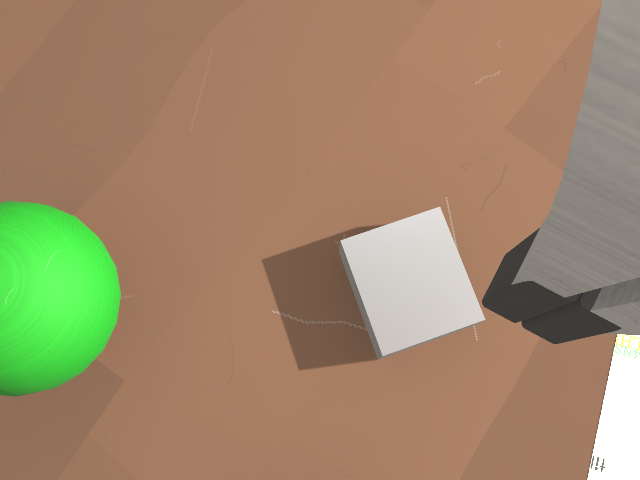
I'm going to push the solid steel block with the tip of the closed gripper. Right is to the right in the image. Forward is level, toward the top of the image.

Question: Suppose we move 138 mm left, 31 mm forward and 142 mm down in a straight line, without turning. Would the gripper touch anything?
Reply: Yes.
